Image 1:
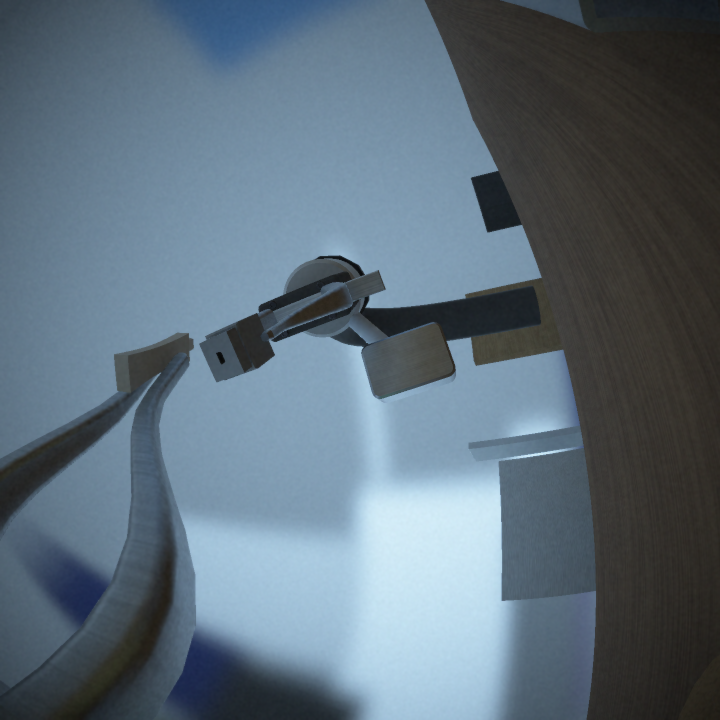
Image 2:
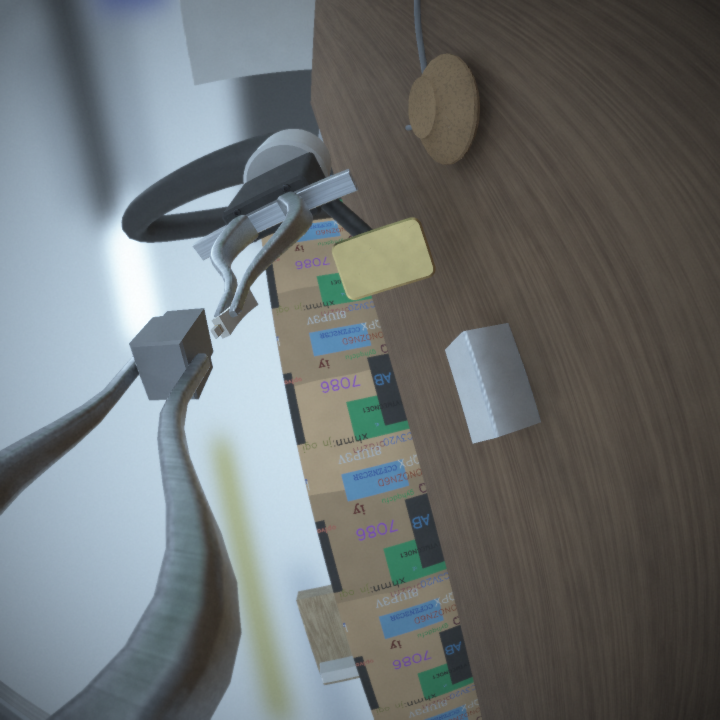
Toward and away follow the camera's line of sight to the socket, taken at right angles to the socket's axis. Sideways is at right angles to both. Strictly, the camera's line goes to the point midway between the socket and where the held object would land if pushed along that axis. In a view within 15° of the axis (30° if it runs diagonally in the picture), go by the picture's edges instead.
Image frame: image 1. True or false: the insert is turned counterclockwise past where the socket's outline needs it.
False
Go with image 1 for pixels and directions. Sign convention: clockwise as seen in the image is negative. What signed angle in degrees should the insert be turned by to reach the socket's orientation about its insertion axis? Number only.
25
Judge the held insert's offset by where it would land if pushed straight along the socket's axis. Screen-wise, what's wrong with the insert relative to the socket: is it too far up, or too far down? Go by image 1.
It's too far up on the screen.
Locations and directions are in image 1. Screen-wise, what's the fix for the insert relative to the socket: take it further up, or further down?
Take it further down on the screen.
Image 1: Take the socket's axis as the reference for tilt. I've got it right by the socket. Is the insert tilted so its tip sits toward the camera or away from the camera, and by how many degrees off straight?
Tip away from the camera, 11°
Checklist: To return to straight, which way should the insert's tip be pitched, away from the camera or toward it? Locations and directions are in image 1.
The tip should be pitched 11° toward the camera.
